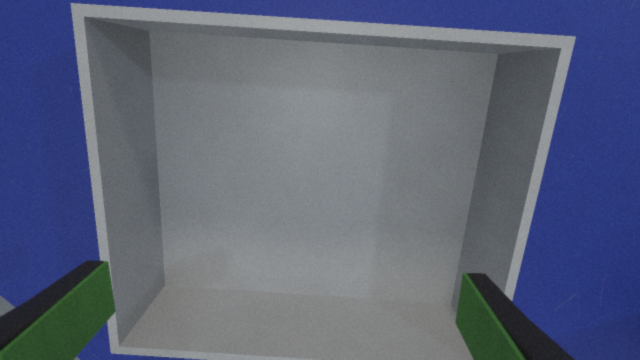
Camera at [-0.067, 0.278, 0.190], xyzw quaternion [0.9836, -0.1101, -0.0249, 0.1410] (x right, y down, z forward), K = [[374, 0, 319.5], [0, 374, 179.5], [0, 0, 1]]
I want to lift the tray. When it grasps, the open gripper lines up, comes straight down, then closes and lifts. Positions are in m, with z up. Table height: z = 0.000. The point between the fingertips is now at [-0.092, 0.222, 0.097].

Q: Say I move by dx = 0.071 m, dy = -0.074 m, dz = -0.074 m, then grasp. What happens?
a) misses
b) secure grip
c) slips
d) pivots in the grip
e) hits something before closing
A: b
